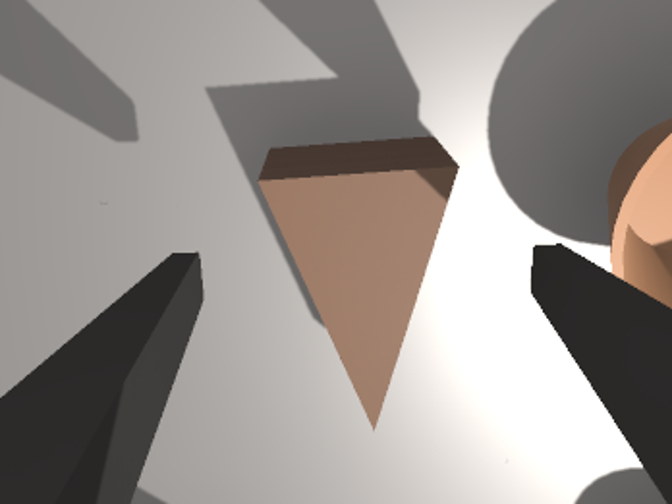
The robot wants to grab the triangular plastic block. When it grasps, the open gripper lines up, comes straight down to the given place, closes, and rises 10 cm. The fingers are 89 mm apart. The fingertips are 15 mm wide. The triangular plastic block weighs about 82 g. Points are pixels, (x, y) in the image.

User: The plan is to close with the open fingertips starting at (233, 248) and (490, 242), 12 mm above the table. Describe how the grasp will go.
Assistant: It's held firmly, and lifts cleanly.
